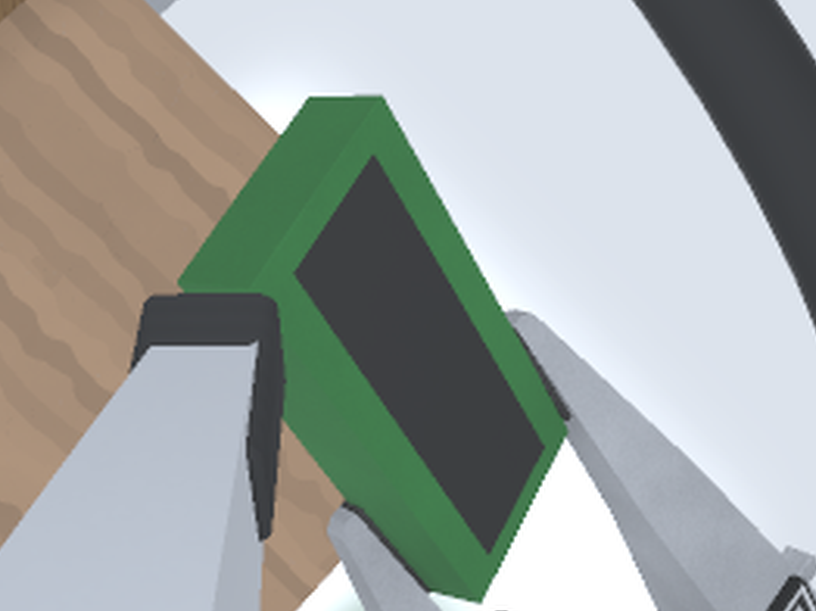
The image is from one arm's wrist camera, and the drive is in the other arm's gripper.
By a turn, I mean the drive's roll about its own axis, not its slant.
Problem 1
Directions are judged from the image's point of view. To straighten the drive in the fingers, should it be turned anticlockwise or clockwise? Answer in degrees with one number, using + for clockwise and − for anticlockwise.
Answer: 13.3
